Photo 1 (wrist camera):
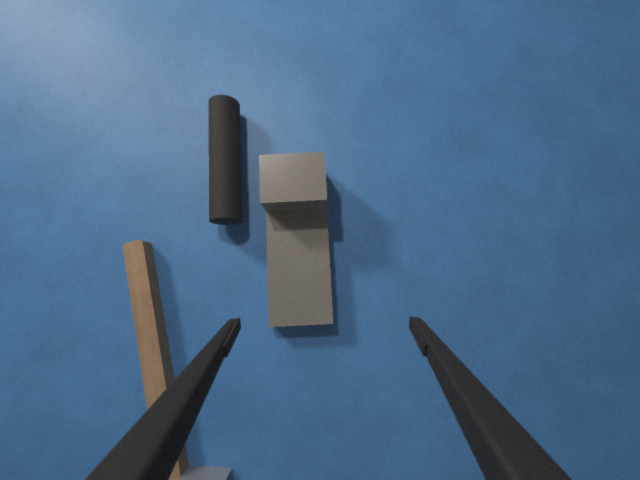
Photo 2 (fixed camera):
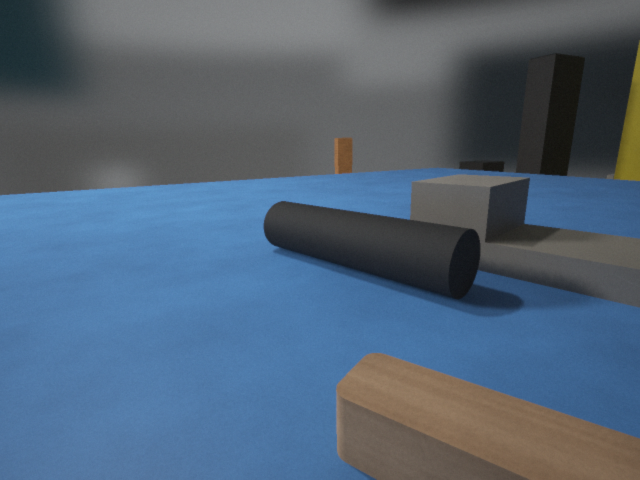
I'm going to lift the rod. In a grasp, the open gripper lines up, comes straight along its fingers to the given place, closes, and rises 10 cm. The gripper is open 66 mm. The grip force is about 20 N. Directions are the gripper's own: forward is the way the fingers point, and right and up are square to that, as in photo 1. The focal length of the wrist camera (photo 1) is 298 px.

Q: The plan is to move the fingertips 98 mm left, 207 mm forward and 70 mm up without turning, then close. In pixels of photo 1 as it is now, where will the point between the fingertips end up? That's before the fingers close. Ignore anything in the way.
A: (224, 148)

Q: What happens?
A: It's held firmly, and lifts cleanly.

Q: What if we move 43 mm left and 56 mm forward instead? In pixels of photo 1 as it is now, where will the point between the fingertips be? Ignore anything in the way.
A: (248, 269)

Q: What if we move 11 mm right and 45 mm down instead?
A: (351, 413)

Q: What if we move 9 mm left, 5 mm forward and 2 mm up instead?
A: (302, 310)

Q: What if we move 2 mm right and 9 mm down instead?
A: (329, 342)

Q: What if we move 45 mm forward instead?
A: (324, 277)

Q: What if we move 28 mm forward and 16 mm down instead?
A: (324, 320)

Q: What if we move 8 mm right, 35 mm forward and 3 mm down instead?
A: (339, 289)

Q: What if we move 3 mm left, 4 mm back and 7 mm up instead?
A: (315, 310)
